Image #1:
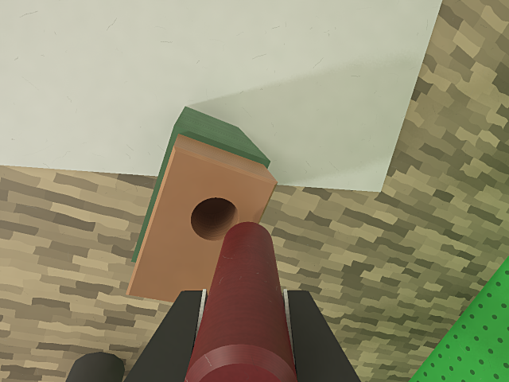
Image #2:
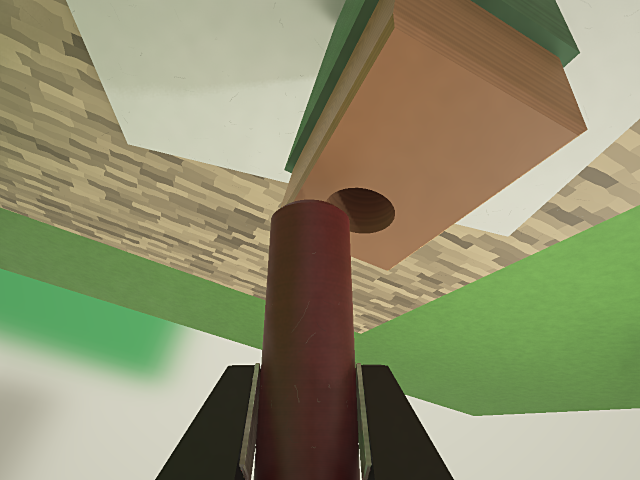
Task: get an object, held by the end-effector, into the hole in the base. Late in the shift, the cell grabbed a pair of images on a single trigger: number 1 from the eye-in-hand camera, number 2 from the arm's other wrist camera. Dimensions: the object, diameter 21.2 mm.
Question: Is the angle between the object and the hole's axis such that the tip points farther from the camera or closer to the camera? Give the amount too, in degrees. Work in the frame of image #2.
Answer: 9 deg closer
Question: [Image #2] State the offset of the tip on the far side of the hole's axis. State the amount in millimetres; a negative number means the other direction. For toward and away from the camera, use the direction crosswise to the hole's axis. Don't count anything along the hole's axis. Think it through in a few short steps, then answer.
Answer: Image #2: tip at (310, 216), hole at (359, 212)
Image #1: tip at (248, 243), hole at (215, 219)
Let g be the gap along the axis, d the offset away from image #2's camera, and s the offset to the right in image #2
s ≈ -13.6 mm
In image #2 it looks 2.9 mm out along the axis: 0.77 g + 0.63 d + 0.05 s = 2.9
In image #1 it looks 12.2 mm out along the axis: 0.46 g - 0.88 d - 0.13 s = 12.2
Solving: g = 10.1 mm, d = -6.6 mm
Answer: -6.6
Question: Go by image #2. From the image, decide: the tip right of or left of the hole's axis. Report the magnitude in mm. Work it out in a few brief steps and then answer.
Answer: Tip at (310, 216), hole at (359, 212)
Gap along the axis ≈ 10.1 mm
Pushed straight in, it lands at (317, 189)
Its miss has a component of 45.7 px left
Scale that way ≈ 3.35 px/mm
Offset = 45.7 / 3.35 = 13.6 mm
Answer: 13.6 mm left
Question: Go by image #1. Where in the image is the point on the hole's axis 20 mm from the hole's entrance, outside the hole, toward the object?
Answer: (218, 243)
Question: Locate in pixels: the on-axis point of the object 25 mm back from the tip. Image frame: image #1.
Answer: (246, 272)
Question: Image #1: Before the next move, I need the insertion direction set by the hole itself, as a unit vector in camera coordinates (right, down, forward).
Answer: [-0.19, -0.36, 0.91]
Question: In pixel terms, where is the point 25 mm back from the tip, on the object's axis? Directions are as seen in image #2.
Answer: (309, 305)
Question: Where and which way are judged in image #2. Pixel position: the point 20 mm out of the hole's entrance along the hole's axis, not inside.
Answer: (350, 268)
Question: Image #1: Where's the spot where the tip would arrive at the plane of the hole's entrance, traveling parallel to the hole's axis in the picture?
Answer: (244, 231)
